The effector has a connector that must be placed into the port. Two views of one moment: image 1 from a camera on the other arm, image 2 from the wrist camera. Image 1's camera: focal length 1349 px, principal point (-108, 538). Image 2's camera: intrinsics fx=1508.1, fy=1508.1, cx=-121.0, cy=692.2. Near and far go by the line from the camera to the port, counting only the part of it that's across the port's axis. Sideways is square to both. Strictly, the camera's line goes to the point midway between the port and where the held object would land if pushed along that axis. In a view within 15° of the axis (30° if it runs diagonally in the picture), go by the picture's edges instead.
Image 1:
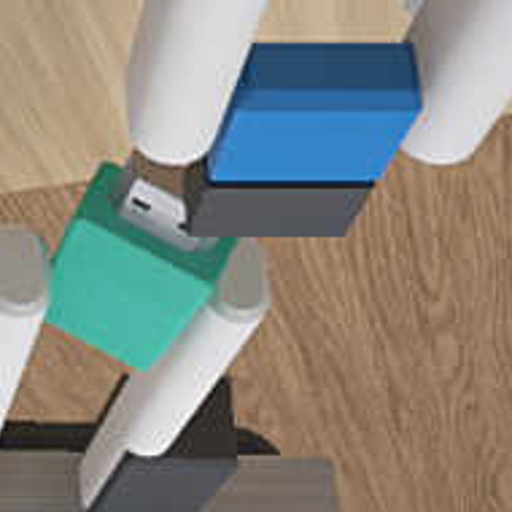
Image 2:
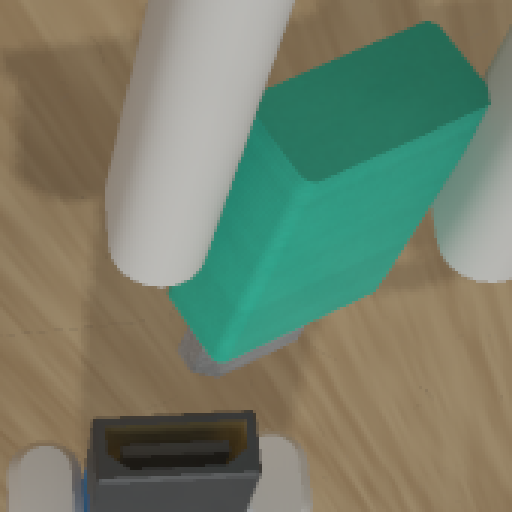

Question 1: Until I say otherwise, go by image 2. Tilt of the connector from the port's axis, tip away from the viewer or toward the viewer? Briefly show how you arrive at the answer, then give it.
Tip at (244, 343)
30 mm back along its center line: (348, 145)
If it were straight, that would be at (305, 155)
The difference has a component of 20.7 px away from the viewer
At about 10.2 px/mm, that's 20.7 / 10.2 = 2.0 mm
Its rear end leans asin(2.0 / 30) = 4° that way, so its tip points toward the viewer
Answer: Toward

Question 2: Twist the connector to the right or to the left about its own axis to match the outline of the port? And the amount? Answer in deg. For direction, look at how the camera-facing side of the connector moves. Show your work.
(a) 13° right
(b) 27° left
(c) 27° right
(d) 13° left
Across its tip, its midline runs from (233, 326) to (256, 360)
Matched to the port, that would run from (242, 324) to (247, 362)
So it's rolled about 27° to the right
Answer: b

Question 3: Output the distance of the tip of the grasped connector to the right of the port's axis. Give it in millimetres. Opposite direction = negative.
3.7

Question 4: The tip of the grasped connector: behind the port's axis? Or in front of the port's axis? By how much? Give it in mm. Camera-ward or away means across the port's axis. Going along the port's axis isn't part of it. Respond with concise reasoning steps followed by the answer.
Image 2: tip at (244, 343), port at (176, 445)
Image 1: tip at (183, 182), port at (262, 208)
Let g be the gap along the axis, d the offset away from image 2's camera, and s the offset to the right in image 2
s ≈ 3.7 mm
In image 2 it looks 11.5 mm out along the axis: 0.46 g + 0.89 d - 0.02 s = 11.5
In image 1 it looks 0.8 mm out along the axis: 0.57 g - 0.57 d + 0.6 s = 0.8
Solving: g = 6.9 mm, d = 9.4 mm
Answer: Behind, 9.4 mm

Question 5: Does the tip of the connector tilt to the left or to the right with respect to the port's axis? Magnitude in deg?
Left, 6°
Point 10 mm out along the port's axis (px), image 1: (239, 254)
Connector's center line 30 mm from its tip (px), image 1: (111, 299)
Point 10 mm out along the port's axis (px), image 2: (189, 398)
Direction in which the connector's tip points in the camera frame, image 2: [-0.06, 0.33, 0.94]
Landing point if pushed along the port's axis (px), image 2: (234, 377)
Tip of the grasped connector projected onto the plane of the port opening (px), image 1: (196, 147)

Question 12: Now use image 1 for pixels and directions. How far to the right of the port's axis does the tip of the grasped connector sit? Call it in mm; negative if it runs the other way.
-9.2
